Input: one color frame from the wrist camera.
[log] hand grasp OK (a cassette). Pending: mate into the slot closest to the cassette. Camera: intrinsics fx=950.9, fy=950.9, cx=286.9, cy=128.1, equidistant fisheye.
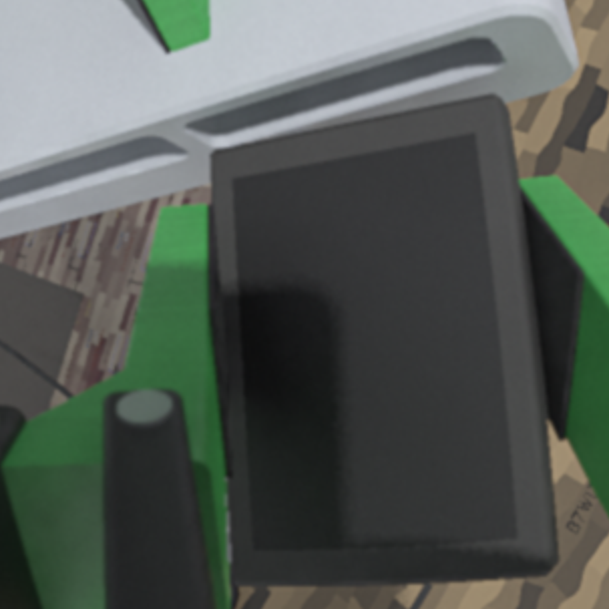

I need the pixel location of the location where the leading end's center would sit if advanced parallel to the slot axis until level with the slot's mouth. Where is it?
(352, 106)

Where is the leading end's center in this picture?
(355, 128)

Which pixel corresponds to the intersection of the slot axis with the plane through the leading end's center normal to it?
(341, 118)

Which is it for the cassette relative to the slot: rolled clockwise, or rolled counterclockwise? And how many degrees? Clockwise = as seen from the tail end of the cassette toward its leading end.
clockwise, 4°

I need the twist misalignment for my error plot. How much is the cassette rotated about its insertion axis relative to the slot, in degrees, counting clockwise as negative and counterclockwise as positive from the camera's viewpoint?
-4°

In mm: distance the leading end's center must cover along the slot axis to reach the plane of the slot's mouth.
3.2 mm

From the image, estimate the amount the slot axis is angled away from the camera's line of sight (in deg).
65°

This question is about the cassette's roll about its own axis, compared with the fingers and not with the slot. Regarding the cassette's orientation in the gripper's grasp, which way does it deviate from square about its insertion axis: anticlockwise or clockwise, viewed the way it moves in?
Anticlockwise

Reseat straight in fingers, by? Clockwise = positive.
+25°

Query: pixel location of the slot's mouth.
(339, 96)

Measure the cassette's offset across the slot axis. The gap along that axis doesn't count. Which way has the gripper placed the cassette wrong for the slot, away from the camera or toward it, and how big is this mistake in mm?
Away from the camera, 3.7 mm.

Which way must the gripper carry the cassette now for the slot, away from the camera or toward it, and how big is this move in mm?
Toward the camera, 3.7 mm.

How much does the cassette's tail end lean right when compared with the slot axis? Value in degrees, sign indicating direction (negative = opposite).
-1

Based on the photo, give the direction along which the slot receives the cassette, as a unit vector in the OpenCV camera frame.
[-0.08, -0.91, 0.40]

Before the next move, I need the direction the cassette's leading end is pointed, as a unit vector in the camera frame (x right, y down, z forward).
[-0.06, -0.94, 0.33]

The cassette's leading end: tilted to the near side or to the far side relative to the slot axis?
near side

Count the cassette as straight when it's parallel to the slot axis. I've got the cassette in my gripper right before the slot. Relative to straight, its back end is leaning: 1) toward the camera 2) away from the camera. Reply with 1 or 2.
2

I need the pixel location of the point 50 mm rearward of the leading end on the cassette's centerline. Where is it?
(386, 504)

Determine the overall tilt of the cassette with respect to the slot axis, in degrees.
5°

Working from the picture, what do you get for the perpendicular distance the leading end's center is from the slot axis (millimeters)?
4.1 mm
